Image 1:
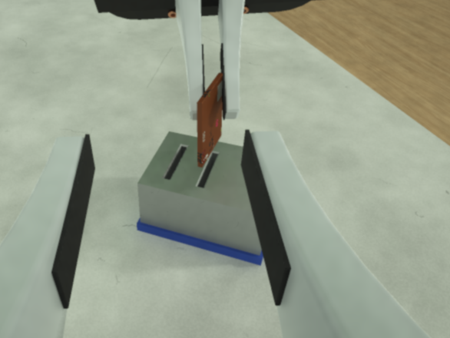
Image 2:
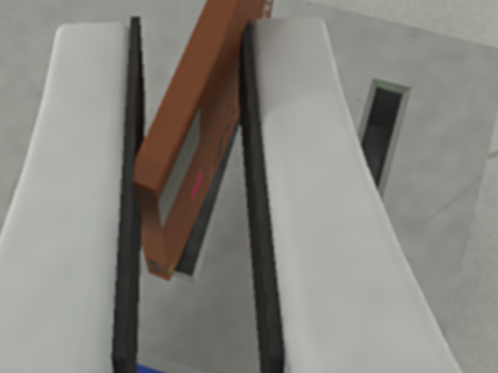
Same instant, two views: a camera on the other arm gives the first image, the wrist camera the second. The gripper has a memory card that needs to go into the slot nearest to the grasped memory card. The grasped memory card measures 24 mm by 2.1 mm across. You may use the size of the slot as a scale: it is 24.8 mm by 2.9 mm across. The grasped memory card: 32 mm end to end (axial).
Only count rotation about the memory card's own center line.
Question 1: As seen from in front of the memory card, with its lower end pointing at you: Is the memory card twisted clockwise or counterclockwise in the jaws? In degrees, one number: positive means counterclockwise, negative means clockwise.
24

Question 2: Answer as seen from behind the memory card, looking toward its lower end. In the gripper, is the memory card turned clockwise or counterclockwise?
Clockwise

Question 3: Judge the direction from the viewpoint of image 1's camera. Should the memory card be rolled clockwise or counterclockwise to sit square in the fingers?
Counterclockwise

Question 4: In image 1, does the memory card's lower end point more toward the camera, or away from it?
Away
